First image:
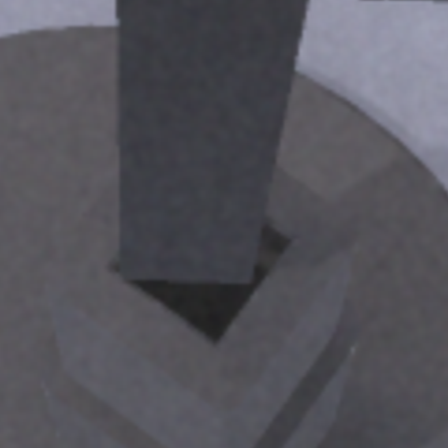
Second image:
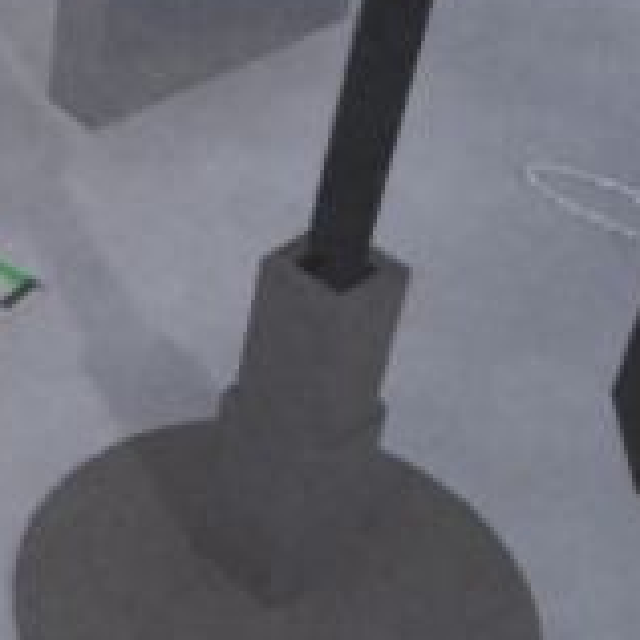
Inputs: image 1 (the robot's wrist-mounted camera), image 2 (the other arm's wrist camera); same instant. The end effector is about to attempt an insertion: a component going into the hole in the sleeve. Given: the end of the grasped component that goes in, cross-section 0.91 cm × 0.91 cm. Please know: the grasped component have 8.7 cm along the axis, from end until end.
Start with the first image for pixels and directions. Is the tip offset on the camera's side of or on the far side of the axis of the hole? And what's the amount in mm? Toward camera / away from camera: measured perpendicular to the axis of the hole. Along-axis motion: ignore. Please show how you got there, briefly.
The first image: tip at [187, 220], hole at [202, 253]
The second image: tip at [337, 239], hole at [336, 265]
Let g be the gap along the axis, d the offset away from the first image's camera, and s the offset to the right in the first image
s ≈ -1.1 mm
In the first image it looks 2.3 mm out along the axis: 0.27 g + 0.96 d + 0.01 s = 2.3
In the second image it looks 3.8 mm out along the axis: 0.8 g - 0.04 d + 0.6 s = 3.8
Solving: g = 5.6 mm, d = 0.8 mm
=> far side, 0.8 mm
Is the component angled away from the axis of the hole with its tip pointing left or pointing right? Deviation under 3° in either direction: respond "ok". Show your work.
Tip at [187, 220]
30 mm back along its center line: [200, 80]
If it were straight, that would be at [188, 73]
The difference has a component of 12.2 px right
At about 17.17 px/mm, that's 12.2 / 17.17 = 0.7 mm
Its top leans asin(0.7 / 30) = 1° that way, so its tip points left
=> ok
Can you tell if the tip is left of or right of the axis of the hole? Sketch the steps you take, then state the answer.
Tip at [187, 220], hole at [202, 253]
Gap along the axis ≈ 5.7 mm
Pushed straight in, it lands at [187, 242]
Its miss has a component of 15.1 px left
Scale that way ≈ 13.72 px/mm
Offset = 15.1 / 13.72 = 1.1 mm
=> left
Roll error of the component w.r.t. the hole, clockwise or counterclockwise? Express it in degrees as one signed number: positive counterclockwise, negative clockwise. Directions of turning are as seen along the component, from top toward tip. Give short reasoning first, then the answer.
Across its tip, its midline runs from [130, 218] to [245, 222]
Matched to the hole, that would run from [141, 187] to [234, 253]
So it's rolled about 34° counterclockwise
=> 34
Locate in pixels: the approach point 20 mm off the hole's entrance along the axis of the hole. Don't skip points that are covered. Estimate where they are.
[204, 169]
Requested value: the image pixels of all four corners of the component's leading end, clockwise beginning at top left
[132, 162], [246, 167], [243, 278], [127, 274]
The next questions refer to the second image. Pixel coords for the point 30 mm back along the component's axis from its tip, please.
[380, 67]
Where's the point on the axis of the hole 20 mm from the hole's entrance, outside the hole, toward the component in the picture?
[361, 158]
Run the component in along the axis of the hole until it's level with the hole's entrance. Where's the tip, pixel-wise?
[330, 269]
